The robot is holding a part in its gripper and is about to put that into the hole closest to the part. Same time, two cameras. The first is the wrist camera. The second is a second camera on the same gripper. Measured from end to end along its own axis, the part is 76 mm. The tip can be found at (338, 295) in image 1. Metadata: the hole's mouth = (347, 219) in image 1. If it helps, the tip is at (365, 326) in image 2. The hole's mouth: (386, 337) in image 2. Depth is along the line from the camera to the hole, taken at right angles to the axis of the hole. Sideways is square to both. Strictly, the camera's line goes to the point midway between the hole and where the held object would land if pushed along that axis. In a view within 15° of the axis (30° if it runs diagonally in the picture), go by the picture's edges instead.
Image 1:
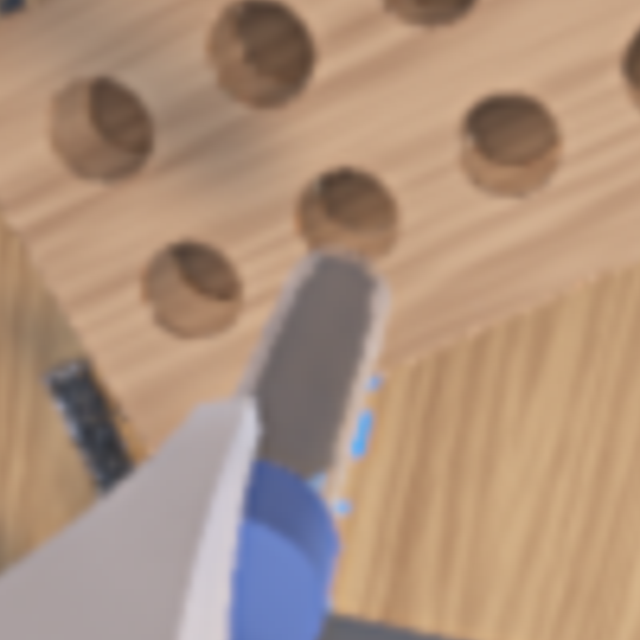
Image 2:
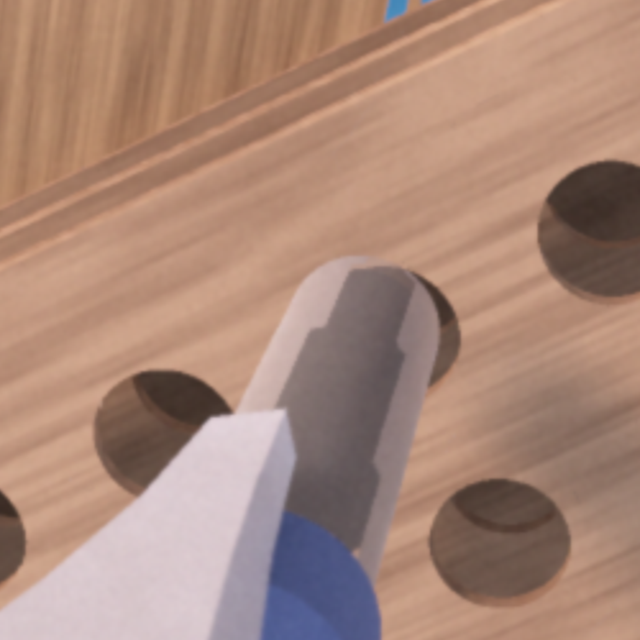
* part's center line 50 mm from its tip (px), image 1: (276, 465)
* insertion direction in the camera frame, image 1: [-0.01, -0.41, 0.91]
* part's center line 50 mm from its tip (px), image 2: (286, 533)
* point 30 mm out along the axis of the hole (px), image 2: (353, 453)
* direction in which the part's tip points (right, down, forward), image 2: [-0.05, -0.37, 0.93]
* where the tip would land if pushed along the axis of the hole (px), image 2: (380, 277)
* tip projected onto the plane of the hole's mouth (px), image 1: (351, 263)

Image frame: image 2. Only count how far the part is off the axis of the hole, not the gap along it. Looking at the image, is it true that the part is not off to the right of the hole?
Yes

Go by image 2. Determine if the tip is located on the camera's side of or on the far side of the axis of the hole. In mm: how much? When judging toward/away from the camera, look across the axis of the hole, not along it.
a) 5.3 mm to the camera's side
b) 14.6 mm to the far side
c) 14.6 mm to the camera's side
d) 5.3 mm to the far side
a

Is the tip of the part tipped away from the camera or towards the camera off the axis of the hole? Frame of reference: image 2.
away

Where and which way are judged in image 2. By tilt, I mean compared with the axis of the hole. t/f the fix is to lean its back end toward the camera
false

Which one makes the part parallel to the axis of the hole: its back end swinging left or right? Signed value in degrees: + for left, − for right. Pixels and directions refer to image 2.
-1

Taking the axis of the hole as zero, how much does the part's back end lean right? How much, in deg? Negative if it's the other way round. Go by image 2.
-1

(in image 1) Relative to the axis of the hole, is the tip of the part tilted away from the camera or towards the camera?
towards

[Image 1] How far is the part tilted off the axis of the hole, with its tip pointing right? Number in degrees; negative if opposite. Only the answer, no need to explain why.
-1
